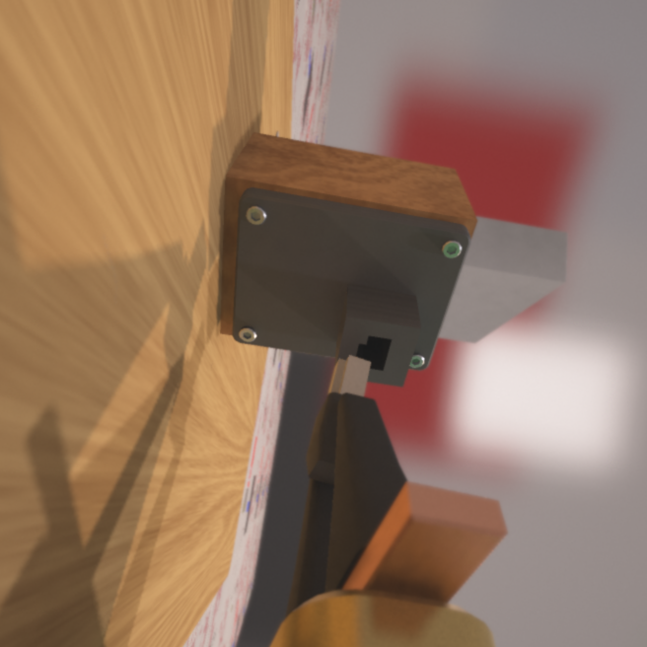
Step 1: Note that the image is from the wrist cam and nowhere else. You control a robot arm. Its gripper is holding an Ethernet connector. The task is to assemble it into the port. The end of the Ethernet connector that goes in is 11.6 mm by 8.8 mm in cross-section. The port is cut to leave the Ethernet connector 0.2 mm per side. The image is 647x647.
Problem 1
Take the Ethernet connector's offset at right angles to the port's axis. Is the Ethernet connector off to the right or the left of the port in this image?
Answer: The left

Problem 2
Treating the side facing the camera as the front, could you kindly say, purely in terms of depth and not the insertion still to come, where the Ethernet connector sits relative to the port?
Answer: Behind it

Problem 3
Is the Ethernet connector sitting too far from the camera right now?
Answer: Yes

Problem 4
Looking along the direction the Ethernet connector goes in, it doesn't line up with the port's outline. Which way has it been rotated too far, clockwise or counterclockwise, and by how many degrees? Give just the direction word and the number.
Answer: clockwise 8

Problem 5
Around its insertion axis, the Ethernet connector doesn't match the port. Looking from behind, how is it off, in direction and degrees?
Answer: Clockwise by 8°

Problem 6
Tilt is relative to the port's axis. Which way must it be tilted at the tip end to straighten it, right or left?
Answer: left

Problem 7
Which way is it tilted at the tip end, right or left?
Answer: right

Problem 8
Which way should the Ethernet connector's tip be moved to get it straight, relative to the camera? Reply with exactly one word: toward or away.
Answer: away

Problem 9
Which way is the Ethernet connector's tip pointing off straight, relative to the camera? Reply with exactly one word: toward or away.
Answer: toward

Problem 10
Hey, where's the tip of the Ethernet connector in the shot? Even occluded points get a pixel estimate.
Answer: [354, 368]

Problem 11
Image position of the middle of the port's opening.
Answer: [376, 353]

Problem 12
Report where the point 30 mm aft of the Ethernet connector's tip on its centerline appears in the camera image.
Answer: [333, 460]

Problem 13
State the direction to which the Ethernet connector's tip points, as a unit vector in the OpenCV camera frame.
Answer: [0.20, -0.79, 0.58]

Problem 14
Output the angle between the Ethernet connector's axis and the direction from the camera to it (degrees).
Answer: 56 degrees

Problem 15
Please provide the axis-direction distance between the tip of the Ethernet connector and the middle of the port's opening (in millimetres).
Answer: 4.1 mm

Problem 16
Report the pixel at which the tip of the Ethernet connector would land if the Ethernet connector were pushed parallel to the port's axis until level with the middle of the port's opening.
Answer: [354, 359]
